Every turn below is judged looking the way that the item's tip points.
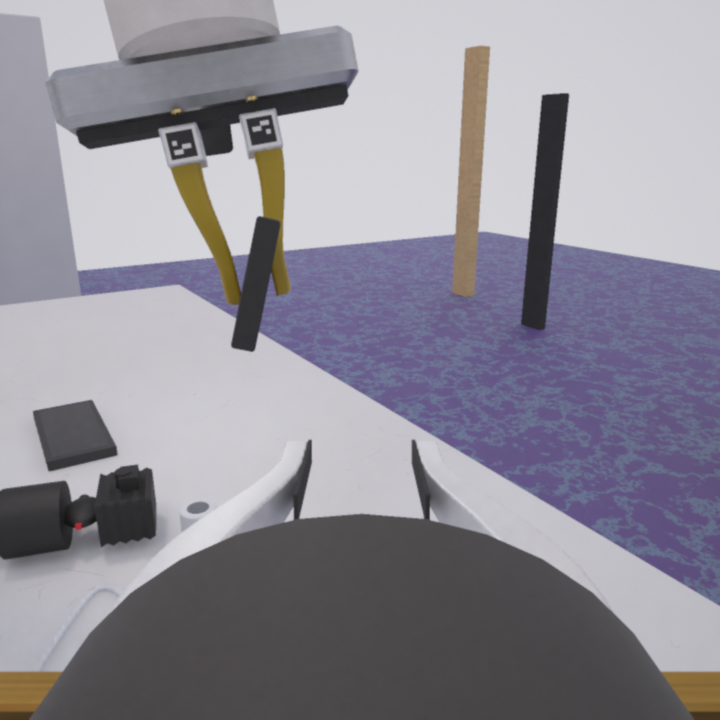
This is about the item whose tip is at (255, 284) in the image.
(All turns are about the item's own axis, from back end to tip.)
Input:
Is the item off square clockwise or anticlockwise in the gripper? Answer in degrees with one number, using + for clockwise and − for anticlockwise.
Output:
-24

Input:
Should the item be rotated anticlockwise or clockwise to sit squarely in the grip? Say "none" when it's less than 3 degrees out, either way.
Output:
clockwise
